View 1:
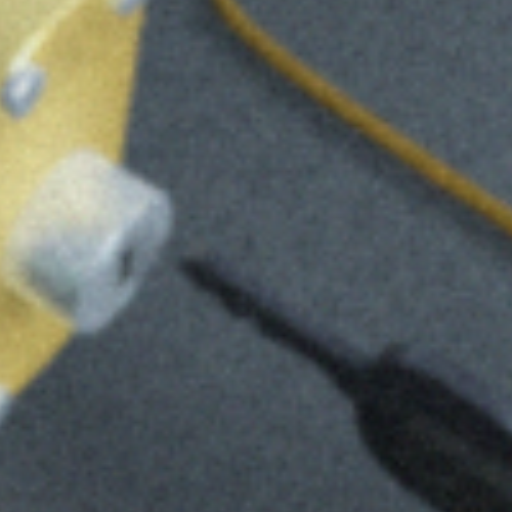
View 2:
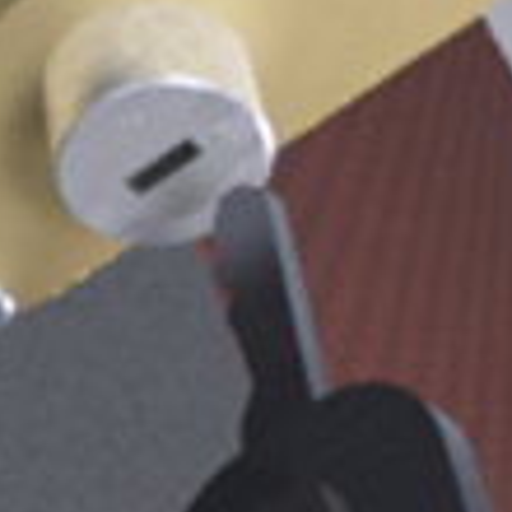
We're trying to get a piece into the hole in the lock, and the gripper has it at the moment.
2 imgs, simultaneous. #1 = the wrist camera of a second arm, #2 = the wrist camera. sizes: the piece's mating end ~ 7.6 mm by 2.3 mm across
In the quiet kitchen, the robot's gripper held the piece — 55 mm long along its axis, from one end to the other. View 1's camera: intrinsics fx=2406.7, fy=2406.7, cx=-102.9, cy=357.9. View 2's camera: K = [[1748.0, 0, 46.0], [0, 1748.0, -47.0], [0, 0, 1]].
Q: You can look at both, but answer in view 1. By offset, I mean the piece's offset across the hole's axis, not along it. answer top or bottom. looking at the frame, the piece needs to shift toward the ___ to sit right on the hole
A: bottom
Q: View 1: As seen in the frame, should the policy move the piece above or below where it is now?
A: Below
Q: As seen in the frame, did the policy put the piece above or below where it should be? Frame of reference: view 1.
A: Above
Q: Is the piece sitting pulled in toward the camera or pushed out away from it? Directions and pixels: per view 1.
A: Pulled in toward the camera, 3.4 mm.
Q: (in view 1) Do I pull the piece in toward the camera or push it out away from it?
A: Push it out away from the camera, 3.4 mm.
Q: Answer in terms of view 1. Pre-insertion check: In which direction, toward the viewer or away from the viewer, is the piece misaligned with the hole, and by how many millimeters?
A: Toward the viewer, 3.4 mm
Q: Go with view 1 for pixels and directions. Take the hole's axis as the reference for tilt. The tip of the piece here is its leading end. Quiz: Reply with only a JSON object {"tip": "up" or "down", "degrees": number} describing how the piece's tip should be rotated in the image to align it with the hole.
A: {"tip": "down", "degrees": 2.5}
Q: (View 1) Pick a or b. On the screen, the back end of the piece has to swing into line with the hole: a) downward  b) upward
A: b
